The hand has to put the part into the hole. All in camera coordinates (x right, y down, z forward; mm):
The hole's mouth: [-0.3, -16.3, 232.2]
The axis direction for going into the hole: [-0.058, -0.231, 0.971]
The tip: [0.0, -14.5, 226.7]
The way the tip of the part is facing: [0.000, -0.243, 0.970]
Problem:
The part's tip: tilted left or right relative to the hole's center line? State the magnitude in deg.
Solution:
3° right
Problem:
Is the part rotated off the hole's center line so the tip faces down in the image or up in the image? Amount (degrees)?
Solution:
1° up
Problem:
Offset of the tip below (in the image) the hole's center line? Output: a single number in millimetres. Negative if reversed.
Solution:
0.4
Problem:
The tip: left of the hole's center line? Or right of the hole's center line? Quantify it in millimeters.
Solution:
0.0 mm
